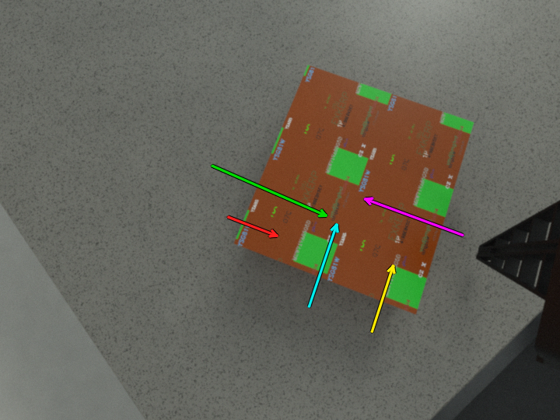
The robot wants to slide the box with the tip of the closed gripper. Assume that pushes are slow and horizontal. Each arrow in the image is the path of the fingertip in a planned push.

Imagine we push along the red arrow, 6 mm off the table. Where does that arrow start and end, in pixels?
From (228, 217) to (276, 235)

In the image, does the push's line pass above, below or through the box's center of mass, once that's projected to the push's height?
Below it

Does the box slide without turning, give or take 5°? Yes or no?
No
